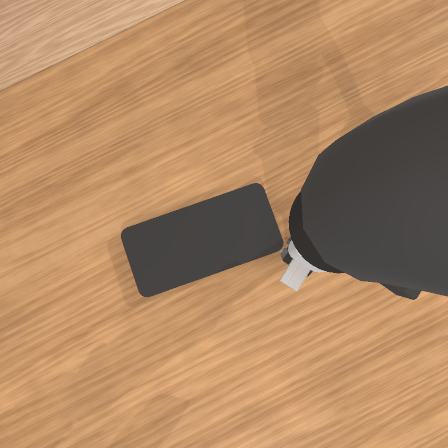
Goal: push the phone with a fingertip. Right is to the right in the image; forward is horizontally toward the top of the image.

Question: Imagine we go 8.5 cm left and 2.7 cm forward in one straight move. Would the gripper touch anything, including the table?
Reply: Yes
